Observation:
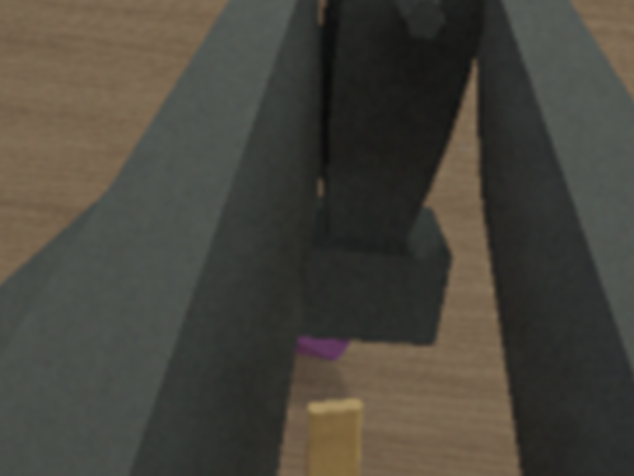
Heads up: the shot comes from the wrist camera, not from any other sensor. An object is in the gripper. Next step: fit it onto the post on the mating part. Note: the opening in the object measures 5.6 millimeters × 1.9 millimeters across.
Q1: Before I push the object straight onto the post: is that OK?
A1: Not yet. Tilt the object's upper end 7 deg to the left and 8 deg nearer to the camera, pivoting on its leading end. Roll it 2 deg anticlockwise, as seen from its upper end. Move the object 0.8 mm to the left and 0.6 mm further from the camera. Then guide it straight on.

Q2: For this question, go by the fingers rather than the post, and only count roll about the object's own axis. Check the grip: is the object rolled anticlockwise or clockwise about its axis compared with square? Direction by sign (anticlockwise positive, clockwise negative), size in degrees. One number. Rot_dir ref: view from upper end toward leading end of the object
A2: 9

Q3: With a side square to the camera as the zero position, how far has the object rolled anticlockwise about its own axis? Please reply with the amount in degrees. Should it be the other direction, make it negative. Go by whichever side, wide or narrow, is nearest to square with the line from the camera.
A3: 12

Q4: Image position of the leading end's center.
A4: (347, 312)

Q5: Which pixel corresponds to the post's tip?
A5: (335, 405)

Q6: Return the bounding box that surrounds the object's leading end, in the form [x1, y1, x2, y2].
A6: [262, 277, 437, 349]

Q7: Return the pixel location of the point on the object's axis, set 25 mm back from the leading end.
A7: (393, 55)

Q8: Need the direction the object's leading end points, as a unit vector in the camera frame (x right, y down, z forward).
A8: [-0.17, 0.94, 0.30]

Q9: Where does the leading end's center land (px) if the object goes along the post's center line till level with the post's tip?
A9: (343, 410)
